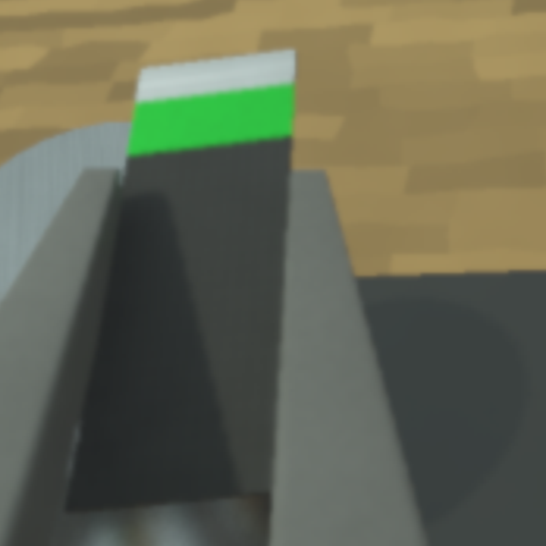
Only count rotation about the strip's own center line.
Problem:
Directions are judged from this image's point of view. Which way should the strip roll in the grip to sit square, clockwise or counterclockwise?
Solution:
Clockwise
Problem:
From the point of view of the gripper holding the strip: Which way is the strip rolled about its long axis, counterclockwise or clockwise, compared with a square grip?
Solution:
Counterclockwise
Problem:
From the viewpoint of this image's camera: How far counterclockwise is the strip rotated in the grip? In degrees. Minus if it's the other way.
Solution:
12
